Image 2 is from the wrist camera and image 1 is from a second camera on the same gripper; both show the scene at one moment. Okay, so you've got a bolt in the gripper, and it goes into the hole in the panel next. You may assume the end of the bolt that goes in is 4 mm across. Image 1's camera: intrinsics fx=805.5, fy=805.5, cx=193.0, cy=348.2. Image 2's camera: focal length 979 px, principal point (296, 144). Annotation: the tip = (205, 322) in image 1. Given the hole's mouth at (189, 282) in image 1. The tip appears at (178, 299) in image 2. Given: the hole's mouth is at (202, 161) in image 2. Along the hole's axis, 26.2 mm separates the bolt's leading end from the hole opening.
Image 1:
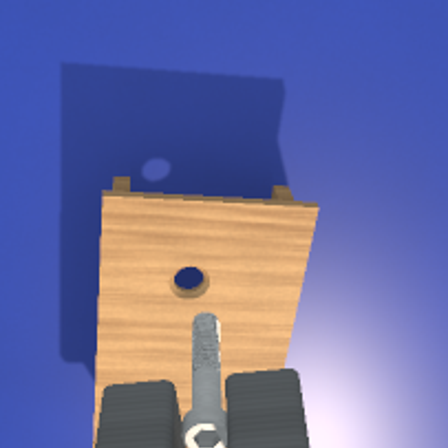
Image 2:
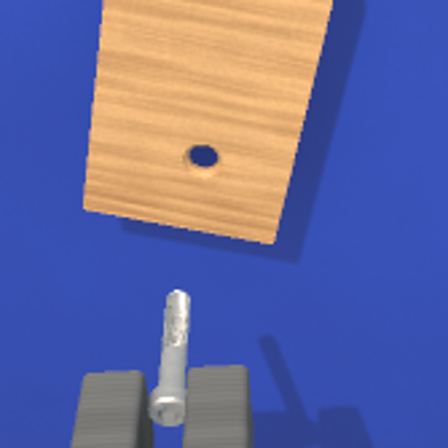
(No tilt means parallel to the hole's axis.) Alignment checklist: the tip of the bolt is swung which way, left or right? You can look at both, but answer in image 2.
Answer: left
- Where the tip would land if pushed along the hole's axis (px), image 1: (191, 234)

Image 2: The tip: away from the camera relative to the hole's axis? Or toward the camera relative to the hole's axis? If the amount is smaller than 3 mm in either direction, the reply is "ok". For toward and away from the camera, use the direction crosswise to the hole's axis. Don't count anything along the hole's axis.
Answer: Away
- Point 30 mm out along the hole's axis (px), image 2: (179, 269)
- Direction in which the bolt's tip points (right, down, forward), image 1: [0.01, -0.62, 0.79]
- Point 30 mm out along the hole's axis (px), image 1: (205, 390)
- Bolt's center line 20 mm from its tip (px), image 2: (171, 390)
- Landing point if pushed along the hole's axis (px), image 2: (198, 204)
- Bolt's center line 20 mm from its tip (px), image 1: (206, 414)
